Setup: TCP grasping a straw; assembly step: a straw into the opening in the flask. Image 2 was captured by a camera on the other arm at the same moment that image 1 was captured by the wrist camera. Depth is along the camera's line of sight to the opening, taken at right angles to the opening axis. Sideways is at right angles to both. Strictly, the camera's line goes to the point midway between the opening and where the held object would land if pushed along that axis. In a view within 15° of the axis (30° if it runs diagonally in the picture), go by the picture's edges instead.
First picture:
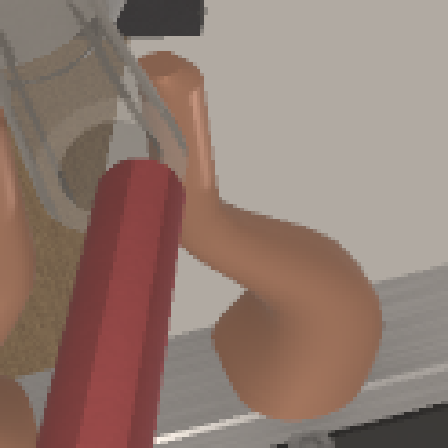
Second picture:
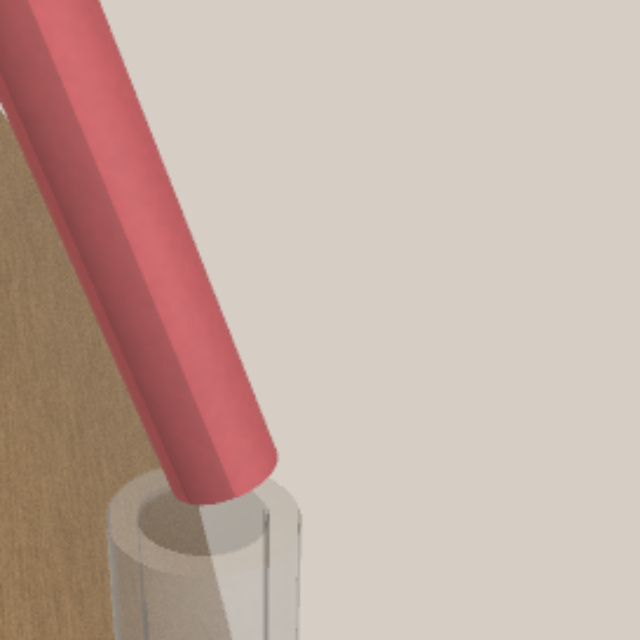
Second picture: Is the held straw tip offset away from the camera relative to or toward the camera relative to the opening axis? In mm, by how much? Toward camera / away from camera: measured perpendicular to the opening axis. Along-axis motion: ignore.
0.9 mm toward
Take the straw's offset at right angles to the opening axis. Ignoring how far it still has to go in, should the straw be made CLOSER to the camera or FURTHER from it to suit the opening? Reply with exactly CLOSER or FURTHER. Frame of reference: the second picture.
FURTHER
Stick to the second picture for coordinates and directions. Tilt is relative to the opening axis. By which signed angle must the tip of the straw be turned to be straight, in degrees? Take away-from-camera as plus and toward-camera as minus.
+2°
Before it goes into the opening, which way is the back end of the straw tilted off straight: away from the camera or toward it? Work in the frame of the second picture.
The back end is tilted 2° away from the camera.
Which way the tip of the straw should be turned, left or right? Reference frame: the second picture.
It should be turned to the left.
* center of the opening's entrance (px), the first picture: (110, 168)
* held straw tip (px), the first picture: (140, 197)
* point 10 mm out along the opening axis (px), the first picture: (139, 224)
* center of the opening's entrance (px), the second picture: (202, 514)
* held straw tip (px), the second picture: (223, 470)
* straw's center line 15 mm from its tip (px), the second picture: (141, 273)
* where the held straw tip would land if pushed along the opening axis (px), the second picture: (224, 522)
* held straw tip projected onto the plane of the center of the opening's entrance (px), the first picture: (128, 174)
